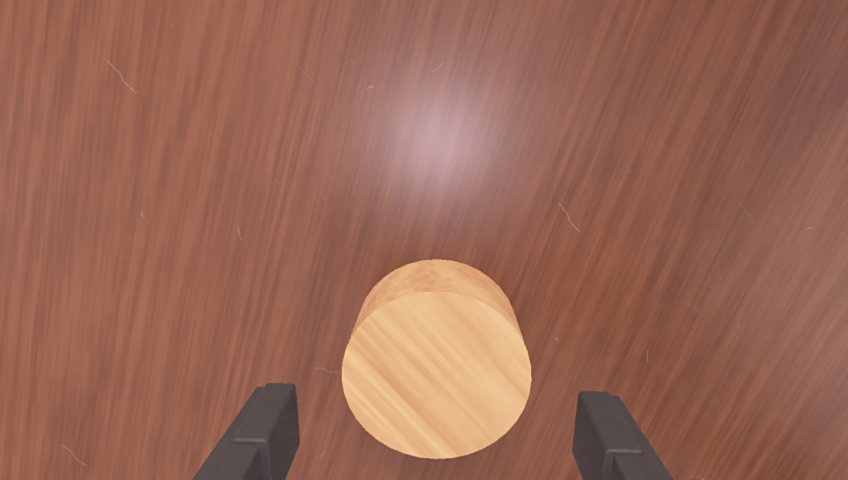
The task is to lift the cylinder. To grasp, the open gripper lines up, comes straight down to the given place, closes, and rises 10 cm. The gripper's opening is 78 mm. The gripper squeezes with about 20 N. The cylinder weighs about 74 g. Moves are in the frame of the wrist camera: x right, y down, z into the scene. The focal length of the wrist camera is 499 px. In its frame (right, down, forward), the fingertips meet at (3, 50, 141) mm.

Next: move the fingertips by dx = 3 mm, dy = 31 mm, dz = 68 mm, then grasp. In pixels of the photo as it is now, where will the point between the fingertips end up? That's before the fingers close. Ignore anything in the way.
(439, 433)

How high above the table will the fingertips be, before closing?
14 mm

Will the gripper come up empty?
Yes

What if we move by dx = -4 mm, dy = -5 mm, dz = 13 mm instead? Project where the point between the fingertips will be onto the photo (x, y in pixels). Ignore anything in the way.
(422, 387)

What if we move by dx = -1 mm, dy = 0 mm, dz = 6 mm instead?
(431, 410)

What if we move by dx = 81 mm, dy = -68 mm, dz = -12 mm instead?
(748, 170)

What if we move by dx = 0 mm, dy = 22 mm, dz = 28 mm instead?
(433, 454)

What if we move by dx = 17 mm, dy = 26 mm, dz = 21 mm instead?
(485, 474)

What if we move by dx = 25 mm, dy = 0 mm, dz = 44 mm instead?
(499, 375)
